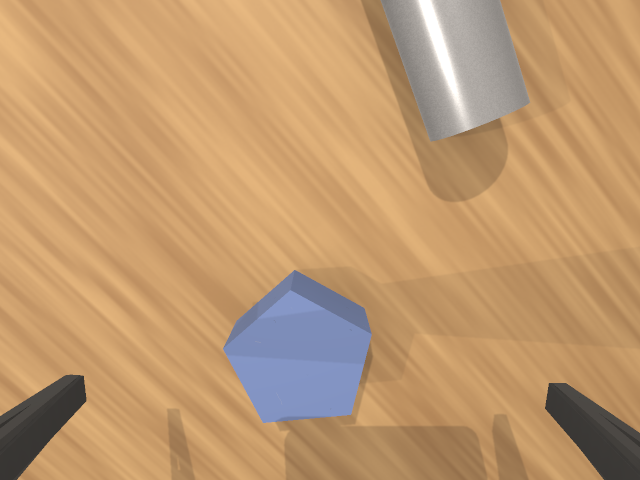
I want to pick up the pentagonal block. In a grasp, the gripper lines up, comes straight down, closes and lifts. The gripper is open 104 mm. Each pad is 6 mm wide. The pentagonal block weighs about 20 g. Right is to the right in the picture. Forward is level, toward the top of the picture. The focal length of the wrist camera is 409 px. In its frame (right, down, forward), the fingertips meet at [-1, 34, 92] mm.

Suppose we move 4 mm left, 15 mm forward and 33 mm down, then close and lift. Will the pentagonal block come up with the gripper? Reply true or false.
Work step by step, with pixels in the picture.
Open fingertips: [127, 280] and [477, 286]
Their height above the table: 8 mm
Way in: clear.
The fingers overlap it by 12 mm from their tips.
They meet a corner or a slope.
That's too steep for friction to hold.
Answer: false
